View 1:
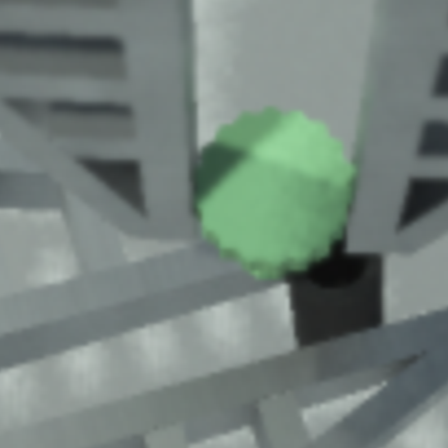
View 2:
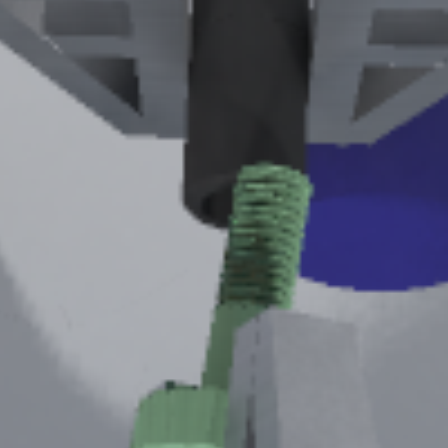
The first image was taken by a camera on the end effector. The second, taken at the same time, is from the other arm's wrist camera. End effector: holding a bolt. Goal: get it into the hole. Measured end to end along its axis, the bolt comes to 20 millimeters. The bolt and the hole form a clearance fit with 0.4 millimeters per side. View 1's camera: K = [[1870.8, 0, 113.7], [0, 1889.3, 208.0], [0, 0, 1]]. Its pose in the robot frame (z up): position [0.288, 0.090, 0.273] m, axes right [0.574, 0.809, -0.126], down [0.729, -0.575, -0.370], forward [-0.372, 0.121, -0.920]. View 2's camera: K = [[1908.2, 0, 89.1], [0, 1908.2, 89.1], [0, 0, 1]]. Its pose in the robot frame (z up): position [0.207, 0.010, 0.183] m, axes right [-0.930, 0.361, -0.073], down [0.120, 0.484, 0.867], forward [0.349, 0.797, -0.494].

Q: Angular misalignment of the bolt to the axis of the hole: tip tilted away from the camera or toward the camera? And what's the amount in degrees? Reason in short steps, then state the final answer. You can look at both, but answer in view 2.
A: If it were straight, the bolt would be seen about 62° from end-on
It's seen about 64° from end-on
Its rear end leans 64 - 62 = 2° away from the camera, so its tip points toward the camera
So: Toward, 2°

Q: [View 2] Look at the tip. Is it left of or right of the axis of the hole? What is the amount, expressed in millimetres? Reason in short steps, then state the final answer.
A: Tip at (274, 180), hole at (243, 207)
Gap along the axis ≈ 0.4 mm
Pushed straight in, it lands at (275, 174)
Its miss has a component of 30.4 px right
Scale that way ≈ 15.0 px/mm
Offset = 30.4 / 15.0 = 2.0 mm
So: Right, 2.0 mm

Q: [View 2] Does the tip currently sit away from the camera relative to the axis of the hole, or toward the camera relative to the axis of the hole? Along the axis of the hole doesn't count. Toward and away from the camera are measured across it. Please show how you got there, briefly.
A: View 2: tip at (274, 180), hole at (243, 207)
View 1: tip at (269, 252), hole at (333, 255)
Let g be the gap along the axis, d the offset away from view 2's camera, and s the offset to the right in view 2
s ≈ 2.0 mm
In view 2 it looks -1.9 mm out along the axis: 0.89 g + 0.45 d = -1.9
In view 1 it looks -5.3 mm across the axis (right is positive): 0.96 d - 0.27 s = -5.3
Solving: g = 0.4 mm, d = -5.0 mm
So: Toward

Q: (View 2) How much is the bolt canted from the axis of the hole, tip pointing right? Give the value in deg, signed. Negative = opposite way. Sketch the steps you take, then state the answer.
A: Tip at (274, 180)
10 mm back along its center line: (251, 320)
If it were straight, that would be at (271, 320)
The difference has a component of 20.2 px left
At about 15.91 px/mm, that's 20.2 / 15.91 = 1.3 mm
Its rear end leans asin(1.3 / 10) = 7° that way, so its tip points right
So: 7
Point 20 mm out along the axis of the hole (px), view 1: (325, 162)
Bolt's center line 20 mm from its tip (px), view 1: (273, 186)
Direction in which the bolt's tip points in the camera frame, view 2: [0.20, -0.87, 0.46]
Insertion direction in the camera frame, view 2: [0.07, -0.86, 0.50]
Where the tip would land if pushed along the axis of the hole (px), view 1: (269, 254)

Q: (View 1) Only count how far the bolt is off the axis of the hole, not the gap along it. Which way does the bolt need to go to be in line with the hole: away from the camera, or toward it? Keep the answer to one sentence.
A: It needs to go toward the camera.

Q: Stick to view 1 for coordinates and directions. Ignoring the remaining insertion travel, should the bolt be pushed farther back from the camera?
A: No.

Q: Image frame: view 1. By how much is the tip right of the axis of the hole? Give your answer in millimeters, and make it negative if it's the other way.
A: -5.3

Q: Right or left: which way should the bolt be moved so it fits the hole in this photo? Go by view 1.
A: right
